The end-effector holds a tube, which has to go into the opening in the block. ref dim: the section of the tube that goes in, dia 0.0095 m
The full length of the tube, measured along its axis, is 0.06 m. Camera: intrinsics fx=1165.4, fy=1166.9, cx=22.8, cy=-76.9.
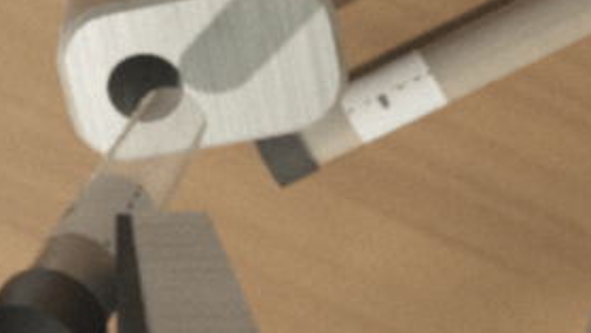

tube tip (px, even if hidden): (173, 118)
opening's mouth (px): (144, 88)
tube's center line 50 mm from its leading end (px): (59, 308)
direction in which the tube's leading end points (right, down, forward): [0.34, -0.21, 0.92]
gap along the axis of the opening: 8 mm
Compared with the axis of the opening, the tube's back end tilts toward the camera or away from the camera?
toward
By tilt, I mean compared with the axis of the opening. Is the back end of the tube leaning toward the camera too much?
Yes
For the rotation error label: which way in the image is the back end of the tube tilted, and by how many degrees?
Left, 13.8°
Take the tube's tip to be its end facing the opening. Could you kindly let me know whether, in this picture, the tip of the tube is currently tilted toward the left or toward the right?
The tip is tilted toward the right.
